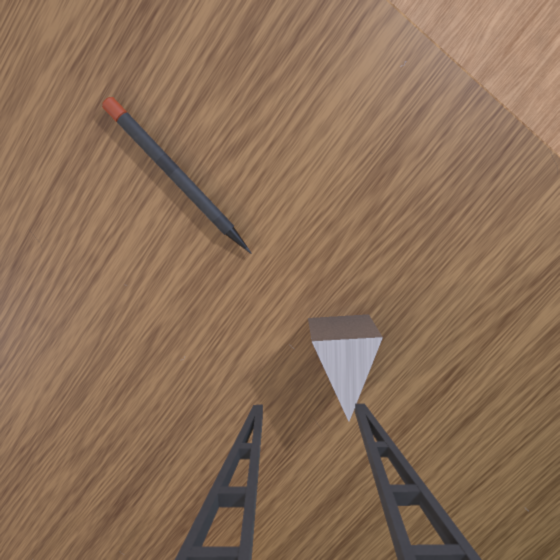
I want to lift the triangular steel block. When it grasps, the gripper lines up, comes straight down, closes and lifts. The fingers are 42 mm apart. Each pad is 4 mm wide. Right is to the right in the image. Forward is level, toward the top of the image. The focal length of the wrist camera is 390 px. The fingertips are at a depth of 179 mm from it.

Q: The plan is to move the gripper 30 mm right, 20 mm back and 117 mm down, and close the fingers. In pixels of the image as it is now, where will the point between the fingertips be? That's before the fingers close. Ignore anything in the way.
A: (338, 341)

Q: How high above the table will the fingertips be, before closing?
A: 4 mm

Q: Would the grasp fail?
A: No.

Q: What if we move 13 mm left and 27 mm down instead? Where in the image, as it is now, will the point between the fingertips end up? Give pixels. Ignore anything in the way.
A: (280, 377)

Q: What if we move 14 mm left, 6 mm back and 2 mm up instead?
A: (277, 421)
